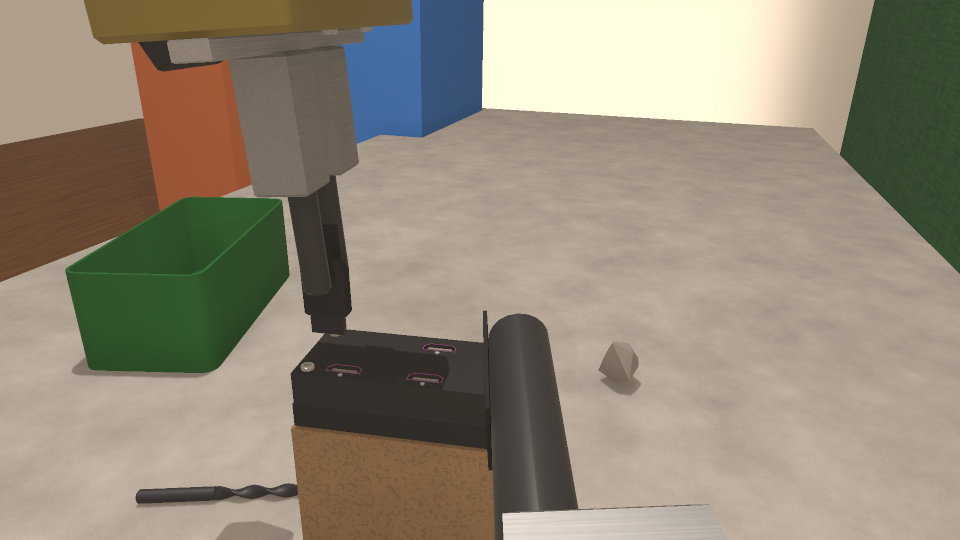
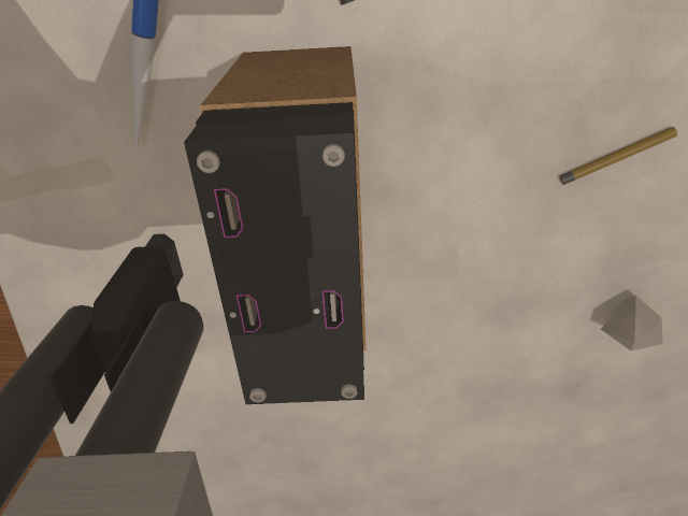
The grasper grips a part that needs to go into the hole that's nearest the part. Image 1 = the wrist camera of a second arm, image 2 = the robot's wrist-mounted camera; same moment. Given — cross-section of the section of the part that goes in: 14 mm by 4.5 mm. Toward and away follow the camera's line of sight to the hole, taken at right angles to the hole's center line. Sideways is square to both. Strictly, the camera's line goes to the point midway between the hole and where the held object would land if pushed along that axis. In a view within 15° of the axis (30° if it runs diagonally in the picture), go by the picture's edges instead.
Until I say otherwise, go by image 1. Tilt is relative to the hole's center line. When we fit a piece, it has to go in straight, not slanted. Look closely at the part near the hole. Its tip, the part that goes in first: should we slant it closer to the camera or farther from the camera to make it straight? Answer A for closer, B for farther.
A

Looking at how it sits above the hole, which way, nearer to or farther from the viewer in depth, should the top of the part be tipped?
Away from the viewer

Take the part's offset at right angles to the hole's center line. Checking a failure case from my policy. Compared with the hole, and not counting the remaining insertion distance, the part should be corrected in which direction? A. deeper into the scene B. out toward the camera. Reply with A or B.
A

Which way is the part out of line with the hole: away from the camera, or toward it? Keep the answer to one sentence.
It is out of line toward the camera.

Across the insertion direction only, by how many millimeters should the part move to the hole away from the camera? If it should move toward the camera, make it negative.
+9 mm

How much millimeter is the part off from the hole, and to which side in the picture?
5 mm to the left

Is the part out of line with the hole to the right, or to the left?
left

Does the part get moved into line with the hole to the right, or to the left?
right
